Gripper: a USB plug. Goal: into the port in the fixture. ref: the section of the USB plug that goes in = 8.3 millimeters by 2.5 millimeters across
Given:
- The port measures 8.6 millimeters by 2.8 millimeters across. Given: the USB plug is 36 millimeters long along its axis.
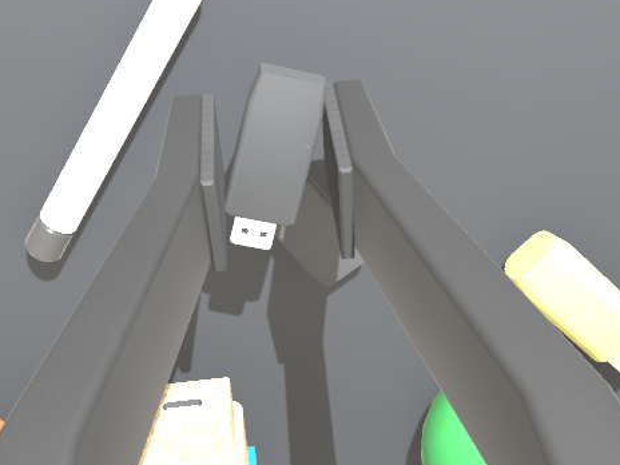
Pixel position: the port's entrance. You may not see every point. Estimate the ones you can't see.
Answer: [182, 404]

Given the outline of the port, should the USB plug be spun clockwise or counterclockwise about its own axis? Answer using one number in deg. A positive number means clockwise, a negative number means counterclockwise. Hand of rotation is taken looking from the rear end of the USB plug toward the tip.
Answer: -1.0

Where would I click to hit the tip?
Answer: [250, 244]

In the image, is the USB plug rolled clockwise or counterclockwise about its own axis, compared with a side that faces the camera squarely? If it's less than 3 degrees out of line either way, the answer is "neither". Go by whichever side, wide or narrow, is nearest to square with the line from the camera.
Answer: counterclockwise

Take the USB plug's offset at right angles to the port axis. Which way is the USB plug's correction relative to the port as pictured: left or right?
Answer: Left

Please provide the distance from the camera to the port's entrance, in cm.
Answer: 19.1 cm

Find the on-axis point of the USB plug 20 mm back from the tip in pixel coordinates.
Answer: [273, 152]

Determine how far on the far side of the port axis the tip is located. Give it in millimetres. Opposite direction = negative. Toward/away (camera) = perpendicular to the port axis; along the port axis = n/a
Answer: -4.5

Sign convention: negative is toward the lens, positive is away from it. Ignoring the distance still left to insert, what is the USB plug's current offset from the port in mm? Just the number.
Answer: -4.5

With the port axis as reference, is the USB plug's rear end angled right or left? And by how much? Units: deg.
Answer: 18.0 degrees right

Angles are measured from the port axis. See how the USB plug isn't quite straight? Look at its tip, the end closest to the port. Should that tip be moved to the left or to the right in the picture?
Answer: Right

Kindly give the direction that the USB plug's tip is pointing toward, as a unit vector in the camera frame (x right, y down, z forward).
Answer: [-0.23, 0.93, 0.29]

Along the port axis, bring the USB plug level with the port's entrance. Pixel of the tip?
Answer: [267, 405]

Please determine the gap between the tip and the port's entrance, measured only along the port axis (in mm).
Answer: 38.3
